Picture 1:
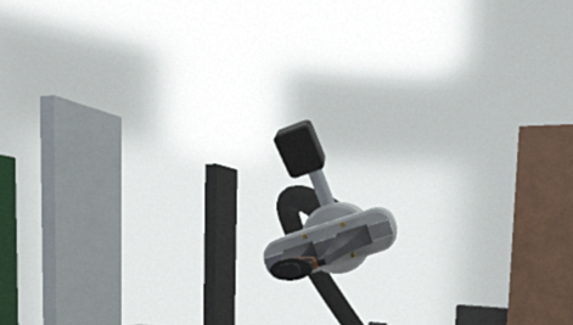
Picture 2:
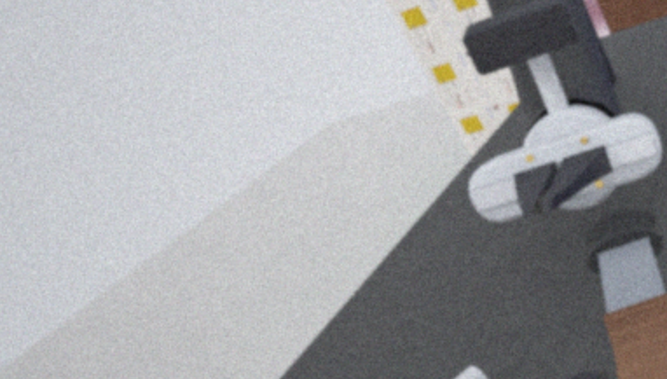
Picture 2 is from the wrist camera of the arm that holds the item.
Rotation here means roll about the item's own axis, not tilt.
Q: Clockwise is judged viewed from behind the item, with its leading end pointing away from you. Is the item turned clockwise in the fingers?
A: No

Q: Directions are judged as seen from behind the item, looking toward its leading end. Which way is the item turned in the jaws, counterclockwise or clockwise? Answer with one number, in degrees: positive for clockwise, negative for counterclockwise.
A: -16

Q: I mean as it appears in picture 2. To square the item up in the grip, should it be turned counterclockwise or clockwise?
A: Clockwise

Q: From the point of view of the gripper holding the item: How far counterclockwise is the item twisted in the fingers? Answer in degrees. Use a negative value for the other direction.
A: 16
